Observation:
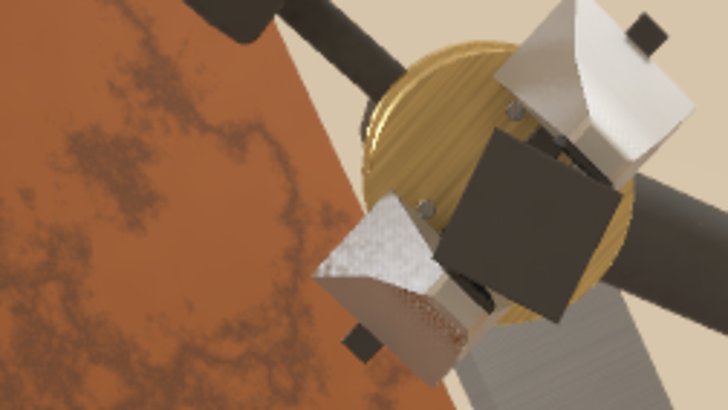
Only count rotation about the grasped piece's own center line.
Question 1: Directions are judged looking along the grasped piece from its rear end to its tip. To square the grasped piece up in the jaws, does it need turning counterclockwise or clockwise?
Counterclockwise
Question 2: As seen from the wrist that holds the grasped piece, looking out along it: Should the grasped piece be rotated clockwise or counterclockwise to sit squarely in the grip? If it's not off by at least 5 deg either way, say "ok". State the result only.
Counterclockwise
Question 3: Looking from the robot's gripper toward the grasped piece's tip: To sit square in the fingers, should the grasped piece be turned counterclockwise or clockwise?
Counterclockwise
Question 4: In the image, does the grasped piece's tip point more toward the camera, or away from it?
Toward
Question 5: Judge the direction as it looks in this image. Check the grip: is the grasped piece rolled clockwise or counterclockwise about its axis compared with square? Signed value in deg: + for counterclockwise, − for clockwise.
17
